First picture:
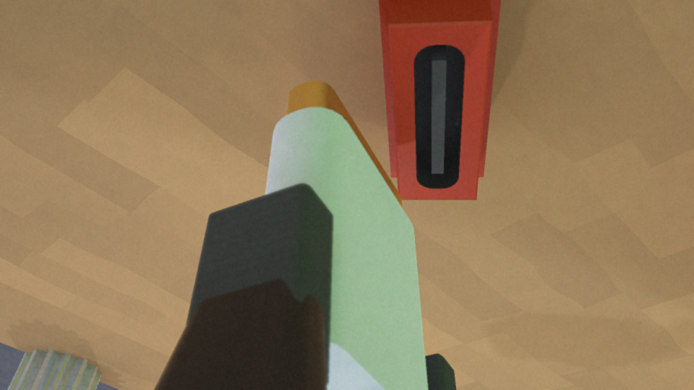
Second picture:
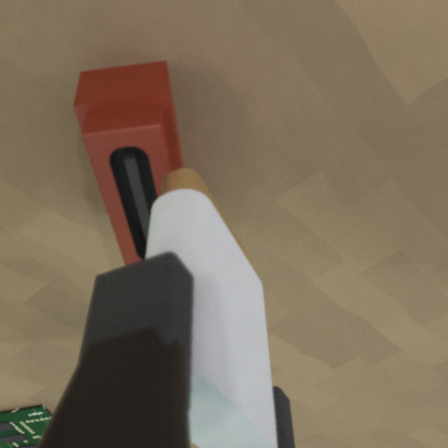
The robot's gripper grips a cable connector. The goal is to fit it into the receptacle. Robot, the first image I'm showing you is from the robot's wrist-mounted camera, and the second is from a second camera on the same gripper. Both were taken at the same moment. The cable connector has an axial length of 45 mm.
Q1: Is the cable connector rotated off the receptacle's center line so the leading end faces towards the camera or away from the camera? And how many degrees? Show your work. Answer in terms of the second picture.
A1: If it were straight, the cable connector would be seen about 43° from end-on
It's seen about 44° from end-on
Its back end leans 44 - 43 = 1° away from the camera, so its leading end points towards the camera
Answer: towards, 1°

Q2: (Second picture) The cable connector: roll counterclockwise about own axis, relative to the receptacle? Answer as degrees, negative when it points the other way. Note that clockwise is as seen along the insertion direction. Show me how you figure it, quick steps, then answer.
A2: Across its leading end, its midline runs from (195, 231) to (228, 220)
Matched to the receptacle, that would run from (193, 227) to (229, 225)
So it's rolled about 20° counterclockwise
Answer: 20

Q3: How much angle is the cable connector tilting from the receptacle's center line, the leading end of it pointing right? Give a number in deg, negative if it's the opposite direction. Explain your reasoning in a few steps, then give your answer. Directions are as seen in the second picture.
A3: Leading end at (211, 226)
30 mm back along its center line: (212, 343)
If it were straight, that would be at (226, 341)
The difference has a component of 14.3 px left
At about 5.62 px/mm, that's 14.3 / 5.62 = 2.5 mm
Its back end leans asin(2.5 / 30) = 5° that way, so its leading end points right
Answer: 5

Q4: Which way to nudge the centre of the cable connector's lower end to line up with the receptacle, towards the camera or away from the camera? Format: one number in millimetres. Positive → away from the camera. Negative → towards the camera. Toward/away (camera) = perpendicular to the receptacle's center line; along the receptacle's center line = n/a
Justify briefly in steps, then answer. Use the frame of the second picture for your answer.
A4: The second picture: leading end at (211, 226), receptacle at (142, 210)
The first picture: leading end at (349, 153), receptacle at (438, 125)
Let g be the gap along the axis, d the offset away from the second picture's camera, and s the offset to the right in the second picture
s ≈ 15.4 mm
In the second picture it looks 3.1 mm out along the axis: 0.65 g + 0.75 d - 0.08 s = 3.1
In the first picture it looks 4.5 mm out along the axis: 0.67 g - 0.73 d - 0.09 s = 4.5
Solving: g = 7.8 mm, d = -0.9 mm
Answer: 0.9
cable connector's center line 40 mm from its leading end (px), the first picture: (348, 367)
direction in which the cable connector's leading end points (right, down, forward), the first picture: [0.00, -0.74, 0.67]
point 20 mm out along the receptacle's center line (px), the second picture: (140, 274)
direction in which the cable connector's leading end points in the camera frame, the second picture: [0.00, -0.74, 0.67]
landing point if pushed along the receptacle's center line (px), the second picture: (208, 203)
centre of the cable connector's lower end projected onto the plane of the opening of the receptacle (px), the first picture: (353, 123)

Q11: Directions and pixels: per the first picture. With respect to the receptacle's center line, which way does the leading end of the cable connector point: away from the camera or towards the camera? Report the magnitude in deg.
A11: away, 1°
